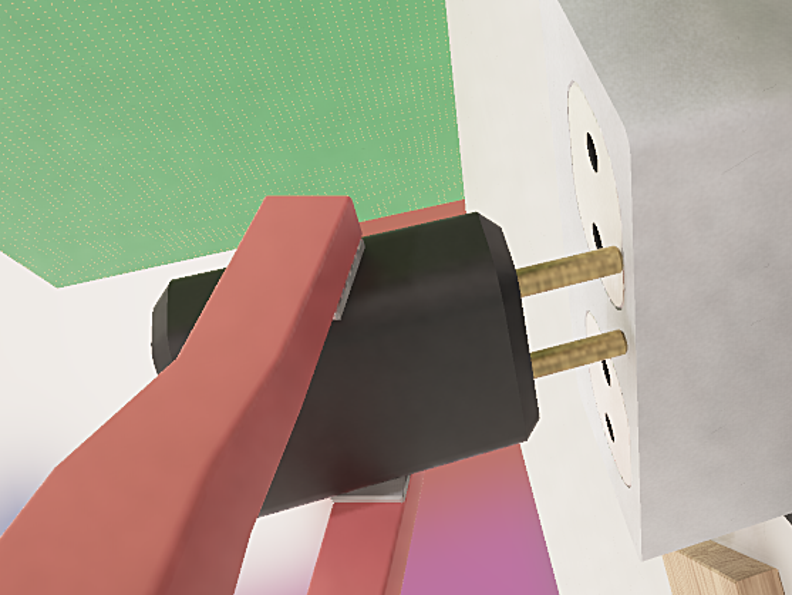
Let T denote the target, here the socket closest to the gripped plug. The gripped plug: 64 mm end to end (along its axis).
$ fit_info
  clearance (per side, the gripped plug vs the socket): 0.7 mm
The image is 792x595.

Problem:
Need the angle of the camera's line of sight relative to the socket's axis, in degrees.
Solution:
79°
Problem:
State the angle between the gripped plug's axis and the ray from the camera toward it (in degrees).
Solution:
79°
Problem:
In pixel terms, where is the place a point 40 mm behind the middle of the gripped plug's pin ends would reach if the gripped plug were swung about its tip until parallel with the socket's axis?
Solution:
[368, 366]
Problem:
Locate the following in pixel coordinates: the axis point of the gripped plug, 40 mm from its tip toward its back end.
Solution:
[368, 366]
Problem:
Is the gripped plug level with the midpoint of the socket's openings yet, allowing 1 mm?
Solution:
Yes
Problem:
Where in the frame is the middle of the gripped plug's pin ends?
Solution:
[622, 301]
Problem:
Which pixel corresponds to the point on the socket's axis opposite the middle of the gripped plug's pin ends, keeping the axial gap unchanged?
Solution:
[594, 198]
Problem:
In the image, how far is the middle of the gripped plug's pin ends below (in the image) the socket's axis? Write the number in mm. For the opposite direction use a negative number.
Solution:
17
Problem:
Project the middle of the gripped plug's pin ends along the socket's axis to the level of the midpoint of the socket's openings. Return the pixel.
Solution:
[623, 301]
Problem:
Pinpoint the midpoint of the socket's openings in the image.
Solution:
[595, 198]
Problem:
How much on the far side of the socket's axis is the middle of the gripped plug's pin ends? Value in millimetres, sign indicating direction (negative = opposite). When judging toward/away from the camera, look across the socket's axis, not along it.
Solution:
-3
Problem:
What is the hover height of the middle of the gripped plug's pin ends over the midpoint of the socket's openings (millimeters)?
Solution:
0 mm
